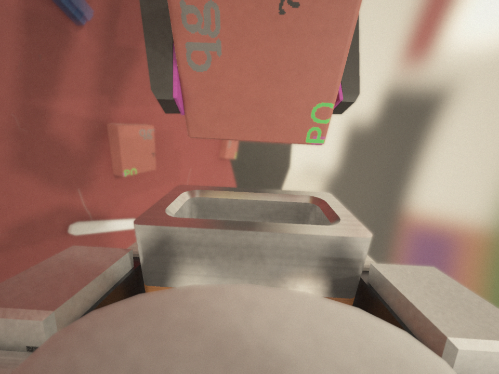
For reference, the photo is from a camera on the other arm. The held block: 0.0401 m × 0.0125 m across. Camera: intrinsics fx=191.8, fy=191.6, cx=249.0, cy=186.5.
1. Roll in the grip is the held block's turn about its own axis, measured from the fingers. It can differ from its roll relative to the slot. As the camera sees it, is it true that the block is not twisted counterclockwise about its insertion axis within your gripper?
Yes

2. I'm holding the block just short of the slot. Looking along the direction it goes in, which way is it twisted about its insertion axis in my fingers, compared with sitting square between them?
Clockwise

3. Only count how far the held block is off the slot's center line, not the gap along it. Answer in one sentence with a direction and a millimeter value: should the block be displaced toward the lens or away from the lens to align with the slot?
It should be displaced 8.8 mm toward the lens.

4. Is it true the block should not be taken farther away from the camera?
Yes

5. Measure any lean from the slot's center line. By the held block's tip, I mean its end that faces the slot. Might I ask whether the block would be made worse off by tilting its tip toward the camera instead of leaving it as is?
No

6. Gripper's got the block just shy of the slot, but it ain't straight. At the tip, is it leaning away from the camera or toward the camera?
Away

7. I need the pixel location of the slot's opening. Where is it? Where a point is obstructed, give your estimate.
(252, 204)

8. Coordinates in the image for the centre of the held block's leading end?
(255, 135)

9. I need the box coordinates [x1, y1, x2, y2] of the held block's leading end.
[189, 126, 322, 145]

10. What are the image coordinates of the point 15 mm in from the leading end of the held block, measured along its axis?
(258, 81)

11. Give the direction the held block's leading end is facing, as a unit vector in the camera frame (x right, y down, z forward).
[-0.03, 0.83, 0.56]

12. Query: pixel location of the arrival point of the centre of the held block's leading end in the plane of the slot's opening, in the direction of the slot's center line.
(252, 194)
